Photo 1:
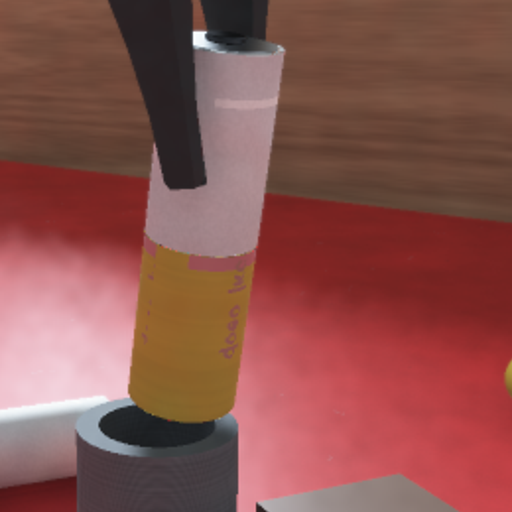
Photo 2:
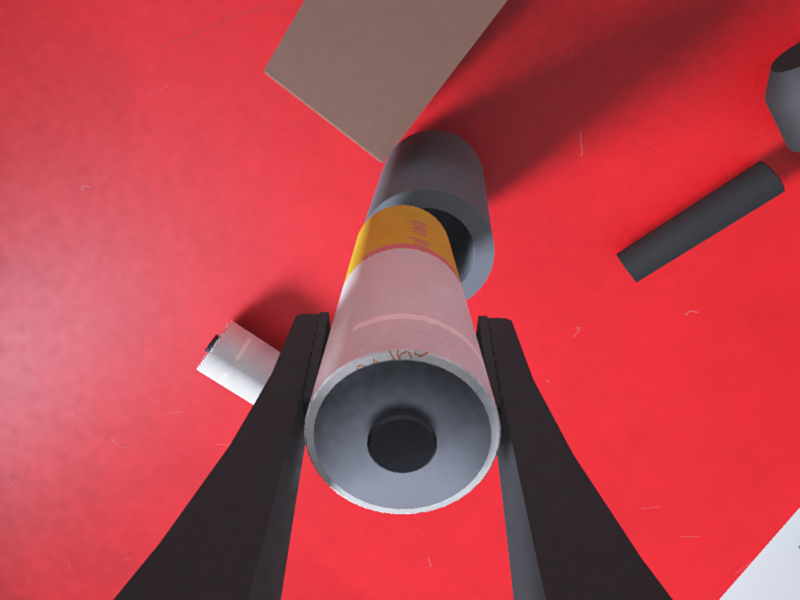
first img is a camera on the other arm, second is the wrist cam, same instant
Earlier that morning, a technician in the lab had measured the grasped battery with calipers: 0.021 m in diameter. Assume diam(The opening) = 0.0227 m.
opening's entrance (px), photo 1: [157, 424]
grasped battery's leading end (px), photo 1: [181, 396]
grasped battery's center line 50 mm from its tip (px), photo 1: [211, 150]
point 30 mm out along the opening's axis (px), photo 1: [156, 273]
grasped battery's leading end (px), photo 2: [402, 251]
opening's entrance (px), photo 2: [425, 254]
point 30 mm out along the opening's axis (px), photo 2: [419, 325]
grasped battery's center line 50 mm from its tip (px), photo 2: [402, 353]
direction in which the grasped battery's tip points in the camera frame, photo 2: [0.02, -0.37, 0.93]
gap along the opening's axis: 4.5 mm
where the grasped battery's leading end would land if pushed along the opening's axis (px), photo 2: [403, 243]
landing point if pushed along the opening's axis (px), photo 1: [181, 418]

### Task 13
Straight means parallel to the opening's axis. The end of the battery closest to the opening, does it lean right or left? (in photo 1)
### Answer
It leans left.

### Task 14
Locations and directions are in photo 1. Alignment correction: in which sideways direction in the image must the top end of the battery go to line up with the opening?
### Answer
Left

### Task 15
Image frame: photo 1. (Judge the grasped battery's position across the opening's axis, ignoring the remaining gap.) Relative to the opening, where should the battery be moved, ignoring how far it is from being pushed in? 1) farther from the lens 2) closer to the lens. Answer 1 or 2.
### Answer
2

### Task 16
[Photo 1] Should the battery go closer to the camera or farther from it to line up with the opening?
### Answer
Closer

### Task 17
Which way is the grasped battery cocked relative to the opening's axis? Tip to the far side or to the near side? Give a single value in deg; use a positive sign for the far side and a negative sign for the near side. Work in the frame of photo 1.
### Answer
8

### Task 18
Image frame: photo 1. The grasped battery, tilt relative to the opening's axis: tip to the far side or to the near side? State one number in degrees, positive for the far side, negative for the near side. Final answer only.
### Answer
8

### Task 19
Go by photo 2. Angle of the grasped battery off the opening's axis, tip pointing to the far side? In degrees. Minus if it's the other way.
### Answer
10

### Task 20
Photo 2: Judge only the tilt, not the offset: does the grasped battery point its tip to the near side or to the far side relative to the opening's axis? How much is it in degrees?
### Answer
far side, 10°
